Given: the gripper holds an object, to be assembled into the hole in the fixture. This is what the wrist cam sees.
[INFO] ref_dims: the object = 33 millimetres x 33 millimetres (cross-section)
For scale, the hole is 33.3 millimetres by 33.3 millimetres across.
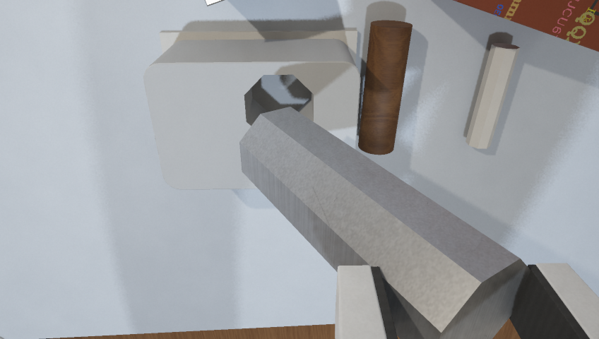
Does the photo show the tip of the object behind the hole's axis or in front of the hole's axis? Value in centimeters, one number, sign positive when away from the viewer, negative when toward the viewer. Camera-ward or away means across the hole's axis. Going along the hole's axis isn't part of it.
0.36
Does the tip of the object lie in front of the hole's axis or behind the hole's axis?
behind
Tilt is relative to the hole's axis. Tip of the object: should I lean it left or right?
Right.
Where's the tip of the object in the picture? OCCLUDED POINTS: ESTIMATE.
(276, 146)
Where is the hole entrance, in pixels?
(279, 108)
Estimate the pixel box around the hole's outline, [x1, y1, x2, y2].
[244, 74, 313, 139]
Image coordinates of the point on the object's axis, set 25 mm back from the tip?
(309, 174)
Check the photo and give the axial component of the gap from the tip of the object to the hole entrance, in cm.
3.43
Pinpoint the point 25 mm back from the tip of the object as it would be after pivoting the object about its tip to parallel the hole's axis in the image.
(274, 177)
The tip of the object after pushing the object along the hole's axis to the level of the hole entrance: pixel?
(279, 115)
